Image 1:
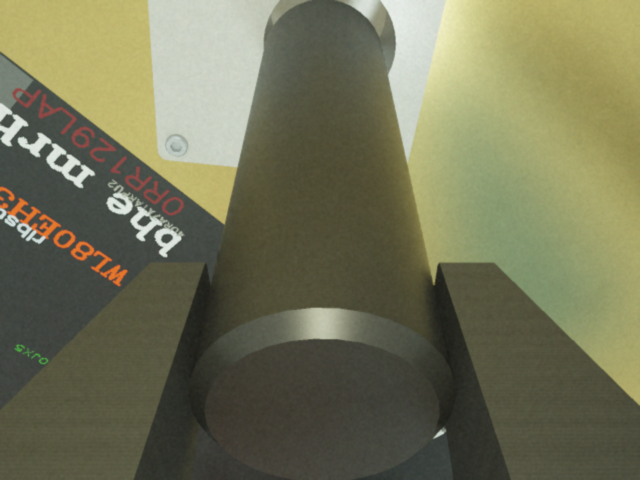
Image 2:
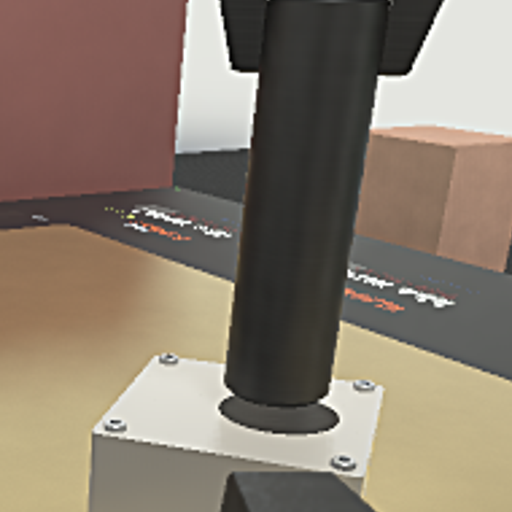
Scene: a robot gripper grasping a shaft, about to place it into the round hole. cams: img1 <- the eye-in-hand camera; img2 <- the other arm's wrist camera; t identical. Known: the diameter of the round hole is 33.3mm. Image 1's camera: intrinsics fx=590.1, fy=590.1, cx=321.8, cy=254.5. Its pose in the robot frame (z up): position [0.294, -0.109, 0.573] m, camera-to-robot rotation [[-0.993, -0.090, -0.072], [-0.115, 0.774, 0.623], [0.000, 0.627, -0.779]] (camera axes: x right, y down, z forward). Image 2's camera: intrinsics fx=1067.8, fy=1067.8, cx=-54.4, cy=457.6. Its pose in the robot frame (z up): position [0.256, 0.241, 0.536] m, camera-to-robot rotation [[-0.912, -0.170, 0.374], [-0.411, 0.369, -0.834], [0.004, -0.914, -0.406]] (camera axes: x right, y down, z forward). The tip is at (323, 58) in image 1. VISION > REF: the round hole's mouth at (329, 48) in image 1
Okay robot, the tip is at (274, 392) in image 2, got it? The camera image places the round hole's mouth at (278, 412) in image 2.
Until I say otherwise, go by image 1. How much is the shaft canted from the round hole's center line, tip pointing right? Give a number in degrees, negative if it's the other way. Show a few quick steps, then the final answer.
Tip at (323, 58)
50 mm back along its center line: (322, 162)
If it were straight, that would be at (323, 162)
The difference has a component of 0.7 px left
At about 5.65 px/mm, that's 0.7 / 5.65 = 0.1 mm
Its back end leans asin(0.1 / 50) = 0° that way
So: 0

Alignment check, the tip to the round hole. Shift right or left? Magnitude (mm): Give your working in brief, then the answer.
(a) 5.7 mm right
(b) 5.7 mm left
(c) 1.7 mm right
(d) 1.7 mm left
Tip at (323, 58), round hole at (329, 48)
Gap along the axis ≈ 6.1 mm
Pushed straight in, it lands at (323, 49)
Its miss has a component of 6.6 px left
Scale that way ≈ 3.99 px/mm
Offset = 6.6 / 3.99 = 1.7 mm
So: c

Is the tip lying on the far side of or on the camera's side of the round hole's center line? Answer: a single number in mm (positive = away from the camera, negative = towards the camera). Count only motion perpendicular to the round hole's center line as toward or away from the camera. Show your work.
Image 1: tip at (323, 58), round hole at (329, 48)
Image 2: tip at (274, 392), round hole at (278, 412)
Let g be the gap along the axis, d the offset away from image 1's camera, and s the offset to the right in image 1
s ≈ -1.7 mm
In image 1 it looks 2.3 mm out along the axis: 0.33 g + 0.94 d + 0.01 s = 2.3
In image 2 it looks 5.6 mm out along the axis: 0.94 g - 0.35 d + 0.01 s = 5.6
Solving: g = 6.1 mm, d = 0.3 mm
So: +0.3

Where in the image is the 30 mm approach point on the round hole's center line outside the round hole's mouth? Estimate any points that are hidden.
(331, 98)

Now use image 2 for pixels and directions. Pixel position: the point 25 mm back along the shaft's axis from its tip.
(286, 306)

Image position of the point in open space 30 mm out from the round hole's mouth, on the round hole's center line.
(292, 310)

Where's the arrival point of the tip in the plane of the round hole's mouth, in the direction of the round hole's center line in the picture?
(272, 412)
